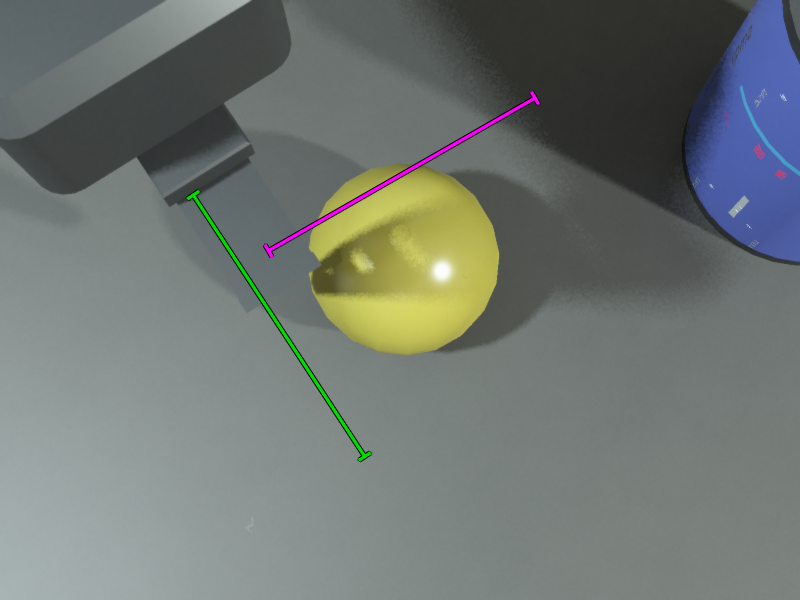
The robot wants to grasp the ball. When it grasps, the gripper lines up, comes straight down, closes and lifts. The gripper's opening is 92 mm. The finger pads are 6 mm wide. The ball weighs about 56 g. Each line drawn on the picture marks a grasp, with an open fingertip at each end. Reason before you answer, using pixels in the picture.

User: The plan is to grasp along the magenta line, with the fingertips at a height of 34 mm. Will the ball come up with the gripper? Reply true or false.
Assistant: Open fingertips: [268, 250] and [535, 98]
Way in: clear.
The fingers overlap it by 16 mm from their tips.
They only catch its edge, so the first finger pushes it aside.
Answer: false
